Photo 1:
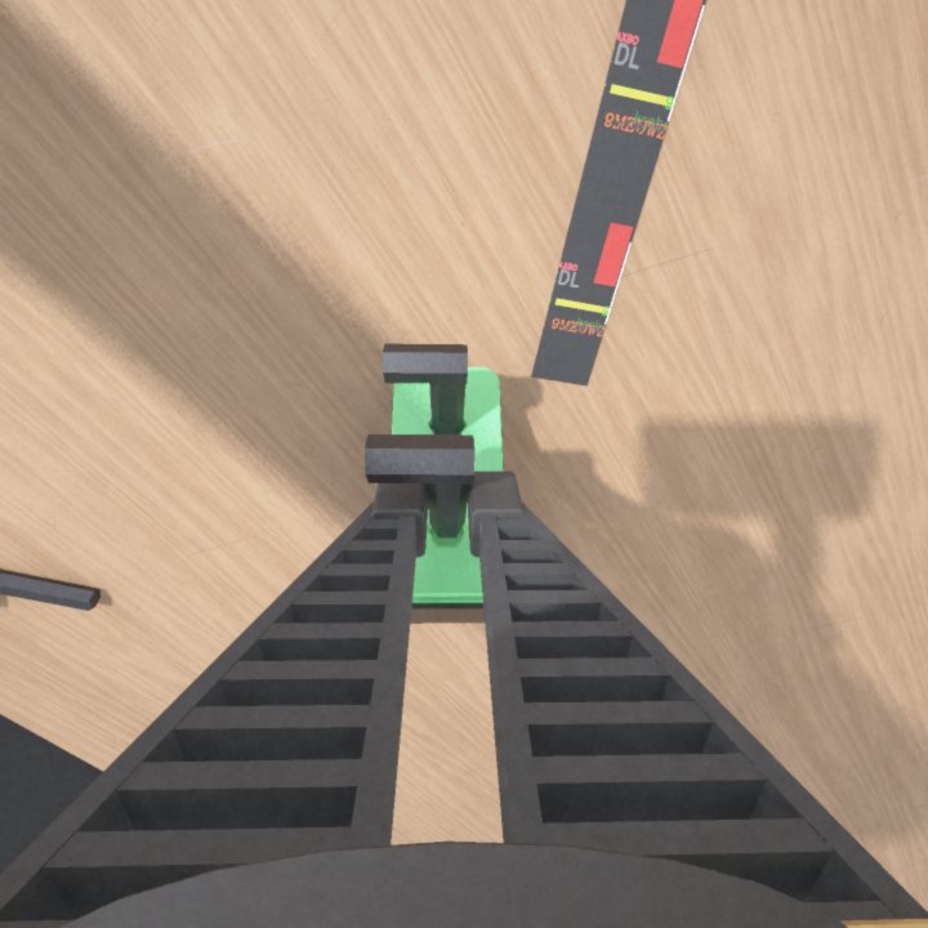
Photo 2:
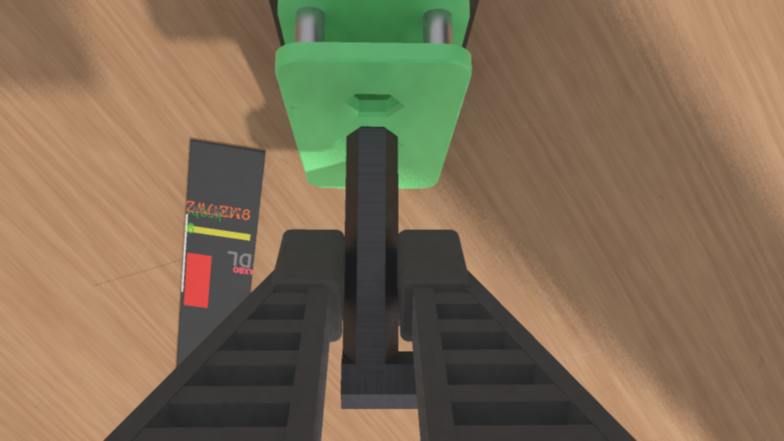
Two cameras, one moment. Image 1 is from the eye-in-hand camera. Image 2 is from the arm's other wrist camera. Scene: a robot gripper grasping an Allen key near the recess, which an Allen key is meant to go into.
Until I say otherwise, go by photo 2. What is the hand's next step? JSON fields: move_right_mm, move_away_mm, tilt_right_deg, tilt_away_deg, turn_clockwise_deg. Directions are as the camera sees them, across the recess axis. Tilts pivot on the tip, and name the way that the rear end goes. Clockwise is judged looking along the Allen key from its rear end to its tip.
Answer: {"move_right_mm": 0.0, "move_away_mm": -0.1, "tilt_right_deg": 0, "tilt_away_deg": 0, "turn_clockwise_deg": 0}

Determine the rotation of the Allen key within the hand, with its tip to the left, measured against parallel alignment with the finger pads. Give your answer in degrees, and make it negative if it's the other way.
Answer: 0
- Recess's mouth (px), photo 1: (447, 529)
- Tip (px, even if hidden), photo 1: (447, 523)
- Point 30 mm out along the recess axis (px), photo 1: (447, 492)
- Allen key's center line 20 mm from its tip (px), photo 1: (447, 499)
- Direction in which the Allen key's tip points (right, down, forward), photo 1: [-0.04, 0.38, 0.92]
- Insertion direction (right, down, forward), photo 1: [-0.03, 0.38, 0.92]
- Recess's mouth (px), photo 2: (372, 106)
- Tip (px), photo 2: (372, 133)
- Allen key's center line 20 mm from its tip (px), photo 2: (371, 241)
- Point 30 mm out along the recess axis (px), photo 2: (371, 267)
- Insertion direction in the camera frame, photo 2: [0.00, -0.97, 0.24]
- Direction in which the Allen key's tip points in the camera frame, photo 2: [0.00, -0.97, 0.24]
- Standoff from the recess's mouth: 5.4 mm
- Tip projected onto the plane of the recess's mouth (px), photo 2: (372, 106)
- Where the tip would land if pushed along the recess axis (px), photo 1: (447, 529)

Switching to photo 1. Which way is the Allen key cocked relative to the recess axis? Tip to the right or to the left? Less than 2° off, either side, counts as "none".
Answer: none
